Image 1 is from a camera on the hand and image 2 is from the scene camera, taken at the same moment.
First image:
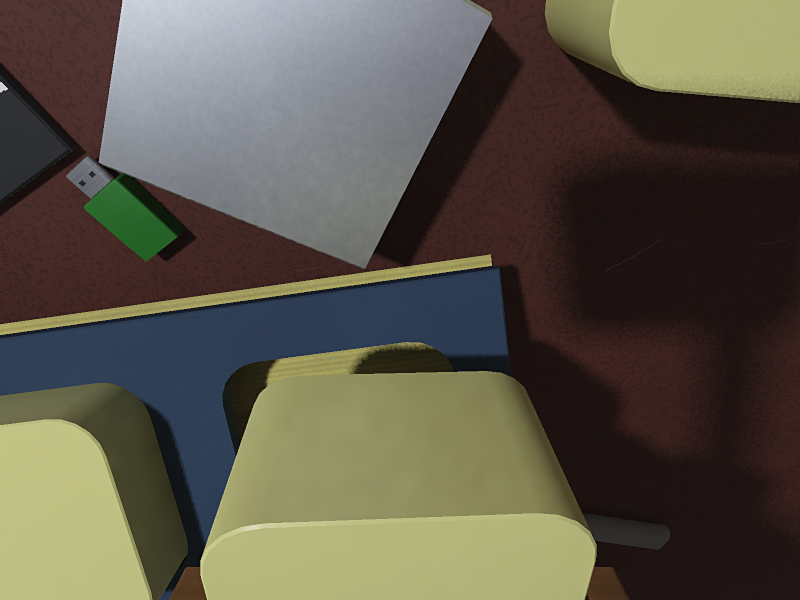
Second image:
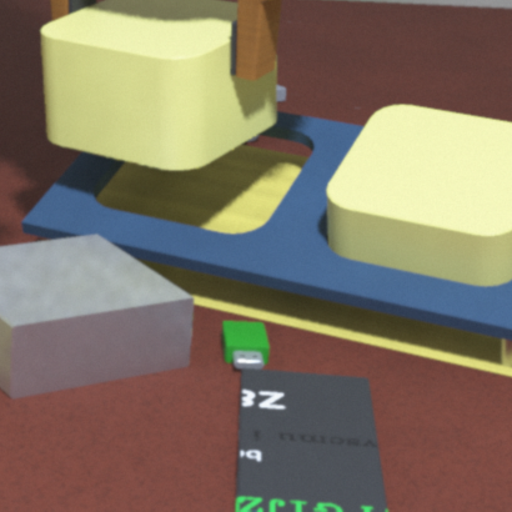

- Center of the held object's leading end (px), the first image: (393, 478)
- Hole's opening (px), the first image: (350, 459)
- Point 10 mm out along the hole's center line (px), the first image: (345, 482)
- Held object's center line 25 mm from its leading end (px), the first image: (398, 583)
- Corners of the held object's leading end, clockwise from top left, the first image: (246, 375), (535, 368), (506, 557), (277, 567)
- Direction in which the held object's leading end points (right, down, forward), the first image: [-0.05, -0.44, 0.90]
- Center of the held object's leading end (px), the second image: (163, 128)
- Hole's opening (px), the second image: (205, 168)
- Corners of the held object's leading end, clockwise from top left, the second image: (33, 140), (141, 87), (288, 116), (188, 176)
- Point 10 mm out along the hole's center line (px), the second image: (203, 142)
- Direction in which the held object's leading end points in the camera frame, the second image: [0.02, 0.92, 0.40]
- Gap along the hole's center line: 14.8 mm
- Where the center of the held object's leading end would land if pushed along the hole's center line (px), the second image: (167, 166)
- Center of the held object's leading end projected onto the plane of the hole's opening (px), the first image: (395, 443)
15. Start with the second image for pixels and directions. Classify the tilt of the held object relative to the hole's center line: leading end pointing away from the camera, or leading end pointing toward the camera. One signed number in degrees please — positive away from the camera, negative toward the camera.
-12
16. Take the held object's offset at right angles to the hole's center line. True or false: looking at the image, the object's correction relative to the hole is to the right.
True
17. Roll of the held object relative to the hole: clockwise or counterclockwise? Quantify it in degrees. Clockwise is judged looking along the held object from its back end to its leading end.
Clockwise, 9°
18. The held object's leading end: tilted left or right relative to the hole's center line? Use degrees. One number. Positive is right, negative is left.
-3
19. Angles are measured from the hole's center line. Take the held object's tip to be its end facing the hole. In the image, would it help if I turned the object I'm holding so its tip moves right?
Yes
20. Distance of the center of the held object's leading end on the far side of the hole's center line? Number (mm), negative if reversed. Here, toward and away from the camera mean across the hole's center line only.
3.1
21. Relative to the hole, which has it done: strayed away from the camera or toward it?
away
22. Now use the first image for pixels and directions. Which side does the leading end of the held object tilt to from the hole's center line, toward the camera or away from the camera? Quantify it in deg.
Toward, 11°
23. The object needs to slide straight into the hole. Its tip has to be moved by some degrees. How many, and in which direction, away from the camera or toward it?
11 degrees, away from the camera.
